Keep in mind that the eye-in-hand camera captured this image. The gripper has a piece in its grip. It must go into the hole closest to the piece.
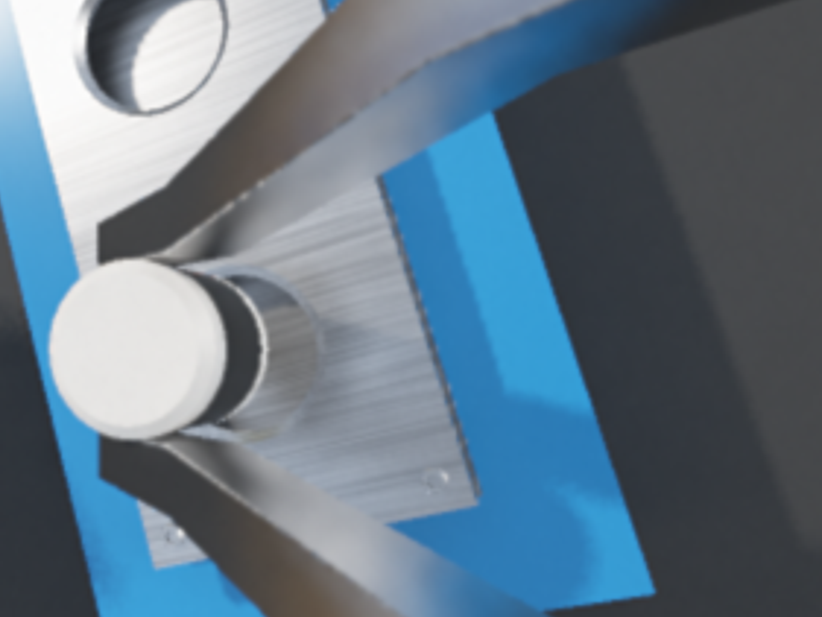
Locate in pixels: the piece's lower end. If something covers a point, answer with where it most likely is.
(195, 349)
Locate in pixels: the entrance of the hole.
(236, 353)
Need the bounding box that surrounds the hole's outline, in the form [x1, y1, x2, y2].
[162, 274, 315, 432]
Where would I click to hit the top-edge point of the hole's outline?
(234, 274)
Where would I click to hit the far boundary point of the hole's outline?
(161, 354)
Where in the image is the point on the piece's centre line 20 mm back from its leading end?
(154, 349)
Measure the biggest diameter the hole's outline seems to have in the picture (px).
159
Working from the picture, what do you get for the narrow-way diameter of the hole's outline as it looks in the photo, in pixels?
153
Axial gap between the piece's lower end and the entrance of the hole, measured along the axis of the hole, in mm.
17.5 mm
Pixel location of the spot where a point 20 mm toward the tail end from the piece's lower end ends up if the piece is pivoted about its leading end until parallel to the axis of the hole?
(154, 349)
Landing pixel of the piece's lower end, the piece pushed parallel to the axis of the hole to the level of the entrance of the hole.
(224, 348)
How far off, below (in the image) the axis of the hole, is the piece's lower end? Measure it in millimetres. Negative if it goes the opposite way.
-0.9
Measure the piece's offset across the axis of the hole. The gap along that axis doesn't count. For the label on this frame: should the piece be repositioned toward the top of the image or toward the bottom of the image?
Bottom
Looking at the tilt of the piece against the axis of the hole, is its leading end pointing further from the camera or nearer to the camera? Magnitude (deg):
0°
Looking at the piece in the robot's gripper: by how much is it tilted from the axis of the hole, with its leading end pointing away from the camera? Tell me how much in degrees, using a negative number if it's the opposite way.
0
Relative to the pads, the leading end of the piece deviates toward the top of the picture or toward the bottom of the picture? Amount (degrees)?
0°
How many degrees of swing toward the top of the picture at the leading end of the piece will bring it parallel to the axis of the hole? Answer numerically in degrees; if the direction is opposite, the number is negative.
0
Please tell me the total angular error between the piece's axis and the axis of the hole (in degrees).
0
